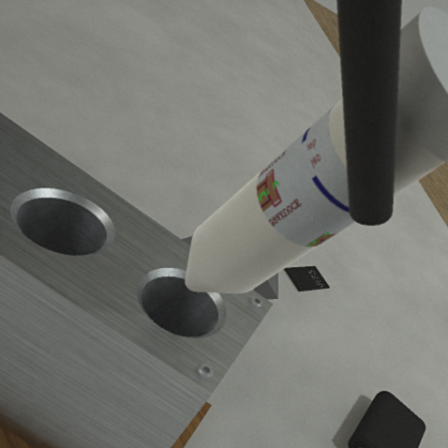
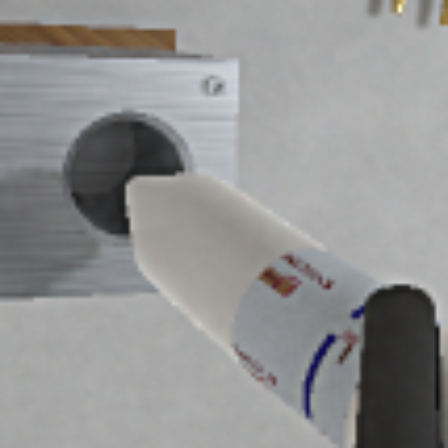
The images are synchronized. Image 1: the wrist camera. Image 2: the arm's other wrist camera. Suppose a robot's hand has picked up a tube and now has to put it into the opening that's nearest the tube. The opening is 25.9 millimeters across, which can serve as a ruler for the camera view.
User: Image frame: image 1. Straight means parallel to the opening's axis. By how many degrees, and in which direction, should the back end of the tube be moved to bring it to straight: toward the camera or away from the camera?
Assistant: 15°, away from the camera
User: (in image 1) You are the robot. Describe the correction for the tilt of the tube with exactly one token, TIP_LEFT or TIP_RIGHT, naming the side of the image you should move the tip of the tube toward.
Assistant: TIP_RIGHT
